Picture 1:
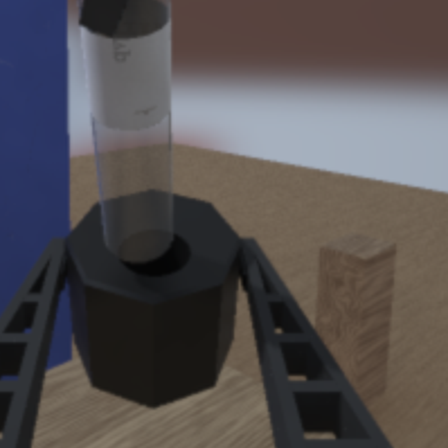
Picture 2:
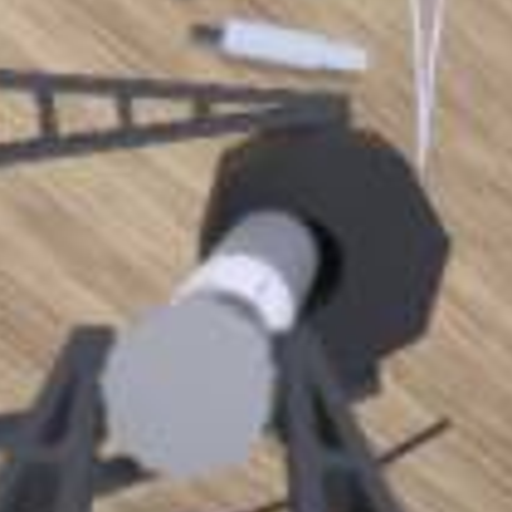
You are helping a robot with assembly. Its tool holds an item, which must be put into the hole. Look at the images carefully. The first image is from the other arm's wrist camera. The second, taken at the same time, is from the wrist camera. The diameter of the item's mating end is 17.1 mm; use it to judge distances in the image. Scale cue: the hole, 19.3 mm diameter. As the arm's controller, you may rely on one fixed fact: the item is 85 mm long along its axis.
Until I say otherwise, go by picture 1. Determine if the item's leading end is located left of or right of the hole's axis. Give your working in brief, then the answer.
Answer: Tip at (138, 238), hole at (154, 251)
Gap along the axis ≈ 8.0 mm
Pushed straight in, it lands at (139, 262)
Its miss has a component of 15.7 px left
Scale that way ≈ 3.81 px/mm
Offset = 15.7 / 3.81 = 4.1 mm
Answer: left

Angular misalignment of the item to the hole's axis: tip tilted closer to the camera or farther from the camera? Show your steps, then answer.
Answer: If it were straight, the item would be seen about 51° from end-on
It's seen about 41° from end-on
Its rear end leans 51 - 41 = 10° closer to the camera, so its tip points farther from the camera
Answer: farther

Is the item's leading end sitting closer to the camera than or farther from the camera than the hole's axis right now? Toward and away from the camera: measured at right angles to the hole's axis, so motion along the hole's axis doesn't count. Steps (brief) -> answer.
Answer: Picture 1: tip at (138, 238), hole at (154, 251)
Picture 2: tip at (270, 256), hole at (293, 265)
Let g be the gap along the axis, d the offset away from picture 1's camera, and s the offset to the right in picture 1
s ≈ -4.1 mm
In picture 1 it looks 3.4 mm out along the axis: 0.77 g + 0.64 d + 0.01 s = 3.4
In picture 2 it looks -3.4 mm across the axis (right is positive): 0.98 d - 0.18 s = -3.4
Solving: g = 8.0 mm, d = -4.2 mm
Answer: closer
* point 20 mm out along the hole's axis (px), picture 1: (154, 189)
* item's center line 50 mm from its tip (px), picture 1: (128, 73)
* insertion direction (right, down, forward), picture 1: [0.00, 0.87, 0.50]
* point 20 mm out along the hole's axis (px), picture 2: (300, 290)
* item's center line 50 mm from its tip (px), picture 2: (228, 324)
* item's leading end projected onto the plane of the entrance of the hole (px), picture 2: (268, 247)
